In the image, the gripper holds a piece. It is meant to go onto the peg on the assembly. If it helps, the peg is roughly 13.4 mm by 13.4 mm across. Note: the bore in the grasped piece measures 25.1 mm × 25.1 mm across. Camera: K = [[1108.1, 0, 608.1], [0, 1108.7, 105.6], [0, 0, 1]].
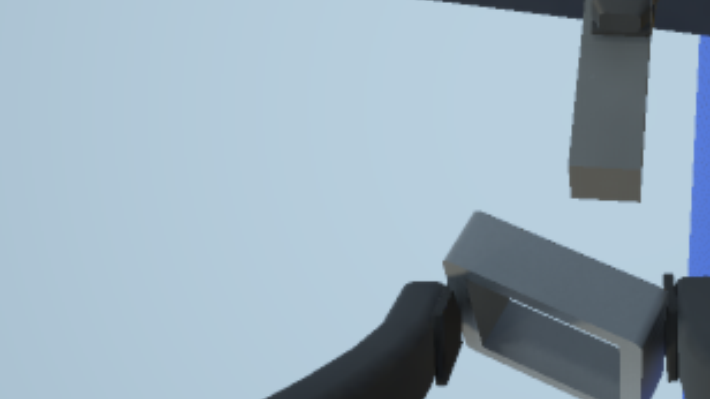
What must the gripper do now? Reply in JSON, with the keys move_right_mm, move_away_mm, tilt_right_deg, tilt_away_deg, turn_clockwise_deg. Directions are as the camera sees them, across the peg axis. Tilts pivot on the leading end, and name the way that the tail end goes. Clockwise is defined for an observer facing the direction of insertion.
{"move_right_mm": 3.8, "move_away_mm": 20.3, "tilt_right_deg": 22, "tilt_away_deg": 3, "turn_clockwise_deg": 1}

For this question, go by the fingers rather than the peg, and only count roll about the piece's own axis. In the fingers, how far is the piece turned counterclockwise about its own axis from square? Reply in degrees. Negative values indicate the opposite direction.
-1

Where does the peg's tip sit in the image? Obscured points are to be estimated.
[605, 184]

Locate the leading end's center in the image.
[573, 295]

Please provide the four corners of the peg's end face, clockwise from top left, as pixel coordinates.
[568, 165], [641, 170], [640, 202], [571, 198]

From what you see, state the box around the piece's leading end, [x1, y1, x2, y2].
[473, 206, 670, 376]

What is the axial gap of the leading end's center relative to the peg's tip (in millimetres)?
30.3 mm

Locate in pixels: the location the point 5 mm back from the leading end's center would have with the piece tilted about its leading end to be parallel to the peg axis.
[570, 326]

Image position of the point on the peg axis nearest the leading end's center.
[592, 340]

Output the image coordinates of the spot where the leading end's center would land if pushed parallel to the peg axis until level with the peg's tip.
[588, 129]
